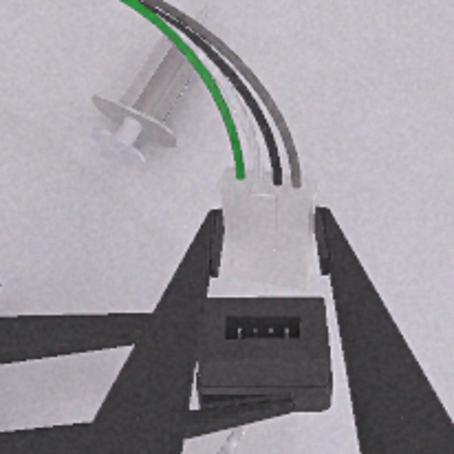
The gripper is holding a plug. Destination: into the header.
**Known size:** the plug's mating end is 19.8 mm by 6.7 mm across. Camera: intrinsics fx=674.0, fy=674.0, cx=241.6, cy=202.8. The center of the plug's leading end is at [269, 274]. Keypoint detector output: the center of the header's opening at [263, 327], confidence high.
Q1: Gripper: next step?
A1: Swing the plug's tail end 7 deg toward the viewer, pivoting on its leading end. Roll it 16 deg anticlockwise, as seen from its tail end. Shift the plug 2.0 mm to the left and 1.0 mm toward the viewer. Then slide it straight in.

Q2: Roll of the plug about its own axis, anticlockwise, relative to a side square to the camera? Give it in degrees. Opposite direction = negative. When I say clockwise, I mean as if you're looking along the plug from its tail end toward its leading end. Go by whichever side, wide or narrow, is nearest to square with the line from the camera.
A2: -16

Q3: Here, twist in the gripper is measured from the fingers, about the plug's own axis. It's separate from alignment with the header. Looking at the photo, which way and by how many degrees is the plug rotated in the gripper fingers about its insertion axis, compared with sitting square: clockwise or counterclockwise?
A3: clockwise, 16°

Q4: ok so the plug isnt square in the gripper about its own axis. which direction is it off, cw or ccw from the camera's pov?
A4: cw
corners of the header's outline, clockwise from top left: [225, 316], [301, 316], [302, 338], [224, 339]
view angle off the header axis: 35 deg
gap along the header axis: 20.2 mm
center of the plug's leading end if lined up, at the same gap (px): [261, 278]
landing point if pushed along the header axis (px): [270, 323]
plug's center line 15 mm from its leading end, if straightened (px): [268, 232]
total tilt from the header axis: 7 deg
